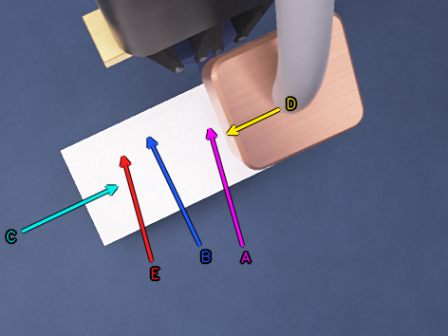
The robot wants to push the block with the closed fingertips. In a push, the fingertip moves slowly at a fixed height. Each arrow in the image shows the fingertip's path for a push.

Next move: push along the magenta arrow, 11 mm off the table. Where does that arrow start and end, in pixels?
From [242, 245] to [209, 129]

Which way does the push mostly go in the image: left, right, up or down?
up

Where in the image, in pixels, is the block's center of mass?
[171, 161]

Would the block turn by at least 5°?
Yes.
